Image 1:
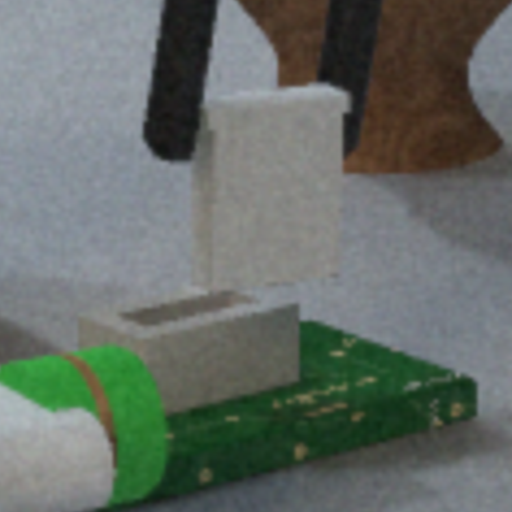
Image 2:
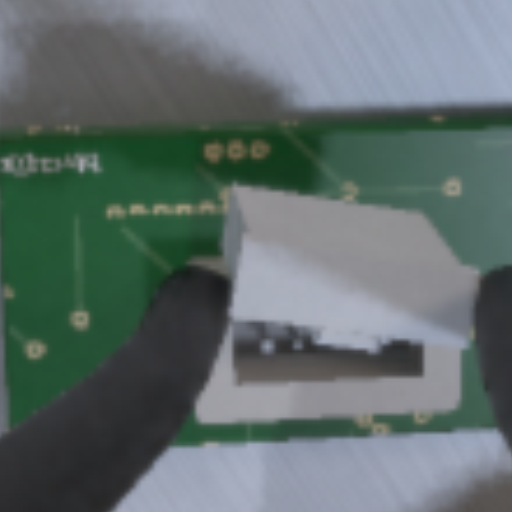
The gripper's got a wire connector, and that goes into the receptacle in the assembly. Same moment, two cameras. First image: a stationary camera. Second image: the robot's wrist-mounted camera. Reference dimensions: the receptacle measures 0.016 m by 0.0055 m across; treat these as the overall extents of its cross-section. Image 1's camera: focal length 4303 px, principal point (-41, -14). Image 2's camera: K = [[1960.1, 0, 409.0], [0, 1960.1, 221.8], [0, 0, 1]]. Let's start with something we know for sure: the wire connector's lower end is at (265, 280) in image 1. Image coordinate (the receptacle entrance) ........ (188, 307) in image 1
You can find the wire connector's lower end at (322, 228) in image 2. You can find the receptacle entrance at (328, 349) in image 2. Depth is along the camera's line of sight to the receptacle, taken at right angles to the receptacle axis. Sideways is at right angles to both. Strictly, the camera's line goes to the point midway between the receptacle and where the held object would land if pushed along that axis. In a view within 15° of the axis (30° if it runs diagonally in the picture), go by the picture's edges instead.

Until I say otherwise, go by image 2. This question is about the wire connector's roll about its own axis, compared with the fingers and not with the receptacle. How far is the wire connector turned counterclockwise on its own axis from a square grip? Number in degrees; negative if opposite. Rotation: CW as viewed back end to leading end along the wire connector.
-11
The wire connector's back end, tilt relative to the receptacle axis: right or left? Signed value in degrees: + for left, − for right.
0
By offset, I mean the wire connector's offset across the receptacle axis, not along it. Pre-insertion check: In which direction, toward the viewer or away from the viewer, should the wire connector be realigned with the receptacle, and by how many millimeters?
Away from the viewer, 11 mm
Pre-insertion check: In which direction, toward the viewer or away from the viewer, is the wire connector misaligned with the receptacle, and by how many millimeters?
Toward the viewer, 11 mm
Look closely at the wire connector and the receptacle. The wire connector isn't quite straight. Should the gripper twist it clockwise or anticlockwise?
anticlockwise
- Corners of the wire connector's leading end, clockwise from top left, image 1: (191, 283), (317, 265), (340, 277), (213, 295)
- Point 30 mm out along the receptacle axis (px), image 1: (187, 42)
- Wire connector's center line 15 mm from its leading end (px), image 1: (267, 145)
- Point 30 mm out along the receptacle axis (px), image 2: (386, 475)
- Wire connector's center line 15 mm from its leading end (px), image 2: (346, 275)
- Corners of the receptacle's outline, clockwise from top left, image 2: (233, 322), (423, 313), (422, 376), (234, 385)
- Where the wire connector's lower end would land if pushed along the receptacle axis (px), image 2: (313, 212)
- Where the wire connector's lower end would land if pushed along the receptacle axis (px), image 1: (266, 331)
